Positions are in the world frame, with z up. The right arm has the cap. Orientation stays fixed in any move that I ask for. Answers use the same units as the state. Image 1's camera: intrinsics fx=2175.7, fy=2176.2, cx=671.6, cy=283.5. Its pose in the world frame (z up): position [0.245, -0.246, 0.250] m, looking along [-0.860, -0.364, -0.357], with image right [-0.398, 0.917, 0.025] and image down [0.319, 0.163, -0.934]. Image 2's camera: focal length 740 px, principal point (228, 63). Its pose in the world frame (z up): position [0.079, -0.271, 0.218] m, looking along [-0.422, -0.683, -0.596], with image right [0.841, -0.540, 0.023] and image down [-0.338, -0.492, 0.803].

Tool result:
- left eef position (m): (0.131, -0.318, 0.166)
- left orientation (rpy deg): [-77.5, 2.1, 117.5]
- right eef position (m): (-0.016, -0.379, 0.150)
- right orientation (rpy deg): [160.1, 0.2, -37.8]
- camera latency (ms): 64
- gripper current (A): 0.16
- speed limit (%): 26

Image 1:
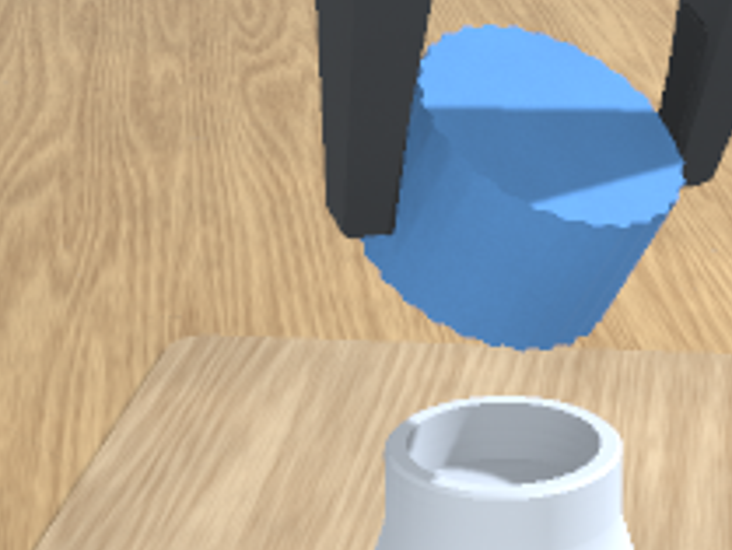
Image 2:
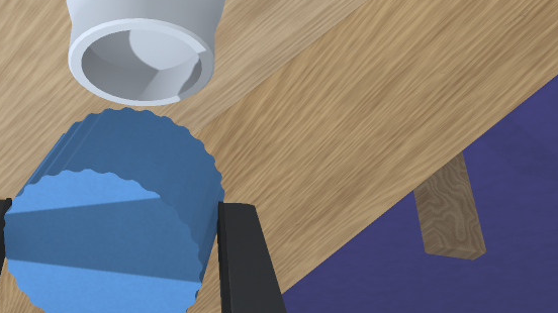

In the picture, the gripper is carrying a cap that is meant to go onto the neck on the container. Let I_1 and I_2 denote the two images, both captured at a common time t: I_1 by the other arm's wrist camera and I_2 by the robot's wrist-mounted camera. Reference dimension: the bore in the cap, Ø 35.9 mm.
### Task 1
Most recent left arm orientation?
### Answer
[-77.5, 2.1, 117.5]
